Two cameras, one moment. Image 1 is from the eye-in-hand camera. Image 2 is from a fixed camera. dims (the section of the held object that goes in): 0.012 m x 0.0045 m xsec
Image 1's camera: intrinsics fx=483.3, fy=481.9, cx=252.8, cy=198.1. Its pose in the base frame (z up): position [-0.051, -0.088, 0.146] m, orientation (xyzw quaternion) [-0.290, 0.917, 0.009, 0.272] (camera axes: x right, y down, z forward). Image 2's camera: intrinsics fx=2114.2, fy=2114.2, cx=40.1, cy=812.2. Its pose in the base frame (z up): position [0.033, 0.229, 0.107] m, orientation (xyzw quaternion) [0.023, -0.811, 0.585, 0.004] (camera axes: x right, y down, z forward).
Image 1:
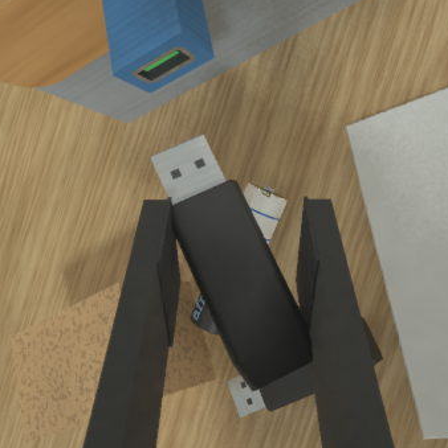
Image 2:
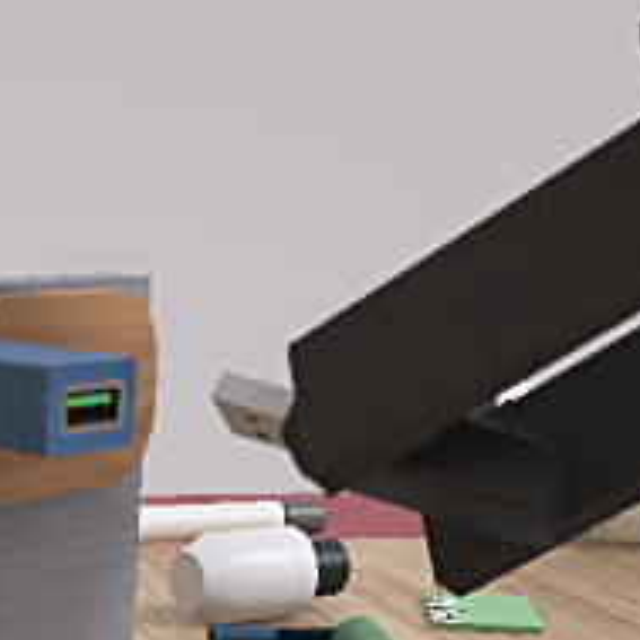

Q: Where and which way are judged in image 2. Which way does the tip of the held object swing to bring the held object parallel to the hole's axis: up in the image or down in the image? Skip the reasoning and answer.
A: Down
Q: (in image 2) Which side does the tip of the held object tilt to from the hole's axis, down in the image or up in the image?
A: Up
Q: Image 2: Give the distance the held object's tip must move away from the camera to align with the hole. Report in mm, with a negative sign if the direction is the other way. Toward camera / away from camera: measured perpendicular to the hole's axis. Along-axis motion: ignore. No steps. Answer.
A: -1.4
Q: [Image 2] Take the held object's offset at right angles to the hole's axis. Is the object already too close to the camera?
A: No
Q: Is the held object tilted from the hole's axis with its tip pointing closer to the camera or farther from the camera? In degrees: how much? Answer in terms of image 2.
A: 12° closer
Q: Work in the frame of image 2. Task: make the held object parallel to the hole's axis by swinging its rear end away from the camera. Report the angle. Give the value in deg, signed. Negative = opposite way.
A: -12
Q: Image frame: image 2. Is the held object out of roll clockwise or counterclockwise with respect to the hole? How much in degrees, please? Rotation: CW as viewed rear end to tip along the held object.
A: 33° clockwise
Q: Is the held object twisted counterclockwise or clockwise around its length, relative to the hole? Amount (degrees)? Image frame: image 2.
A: 33° clockwise
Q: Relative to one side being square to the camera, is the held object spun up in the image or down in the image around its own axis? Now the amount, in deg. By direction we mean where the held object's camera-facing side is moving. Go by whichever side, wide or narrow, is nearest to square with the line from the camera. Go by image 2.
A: 20° up
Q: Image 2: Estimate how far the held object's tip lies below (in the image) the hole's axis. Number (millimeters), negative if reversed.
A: -3.3
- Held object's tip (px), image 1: (177, 148)
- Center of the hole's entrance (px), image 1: (163, 65)
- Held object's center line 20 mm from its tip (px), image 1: (217, 233)
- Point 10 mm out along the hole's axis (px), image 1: (170, 104)
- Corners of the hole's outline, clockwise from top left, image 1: (136, 73), (177, 49), (191, 57), (151, 80)
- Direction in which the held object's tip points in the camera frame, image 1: [-0.43, -0.88, 0.21]
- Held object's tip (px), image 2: (227, 402)
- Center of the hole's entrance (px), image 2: (92, 406)
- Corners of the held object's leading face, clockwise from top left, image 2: (223, 368), (244, 406), (231, 434), (209, 397)
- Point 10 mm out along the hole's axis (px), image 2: (147, 414)
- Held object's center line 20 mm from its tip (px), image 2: (357, 440)
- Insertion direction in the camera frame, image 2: [-0.76, -0.23, 0.61]
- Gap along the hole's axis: 22.5 mm
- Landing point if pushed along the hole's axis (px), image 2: (102, 385)
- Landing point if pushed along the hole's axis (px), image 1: (161, 56)
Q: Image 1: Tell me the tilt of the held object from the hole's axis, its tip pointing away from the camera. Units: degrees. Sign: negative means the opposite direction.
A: -2
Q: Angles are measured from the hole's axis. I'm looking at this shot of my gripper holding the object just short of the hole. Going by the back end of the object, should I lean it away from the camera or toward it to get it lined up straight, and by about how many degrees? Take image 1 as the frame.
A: Toward the camera, 2°
